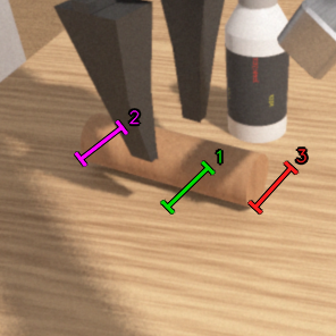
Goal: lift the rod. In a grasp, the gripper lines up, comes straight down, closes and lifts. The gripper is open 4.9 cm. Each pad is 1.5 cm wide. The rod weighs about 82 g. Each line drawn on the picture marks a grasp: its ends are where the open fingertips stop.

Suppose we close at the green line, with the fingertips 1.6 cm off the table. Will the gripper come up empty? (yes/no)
yes
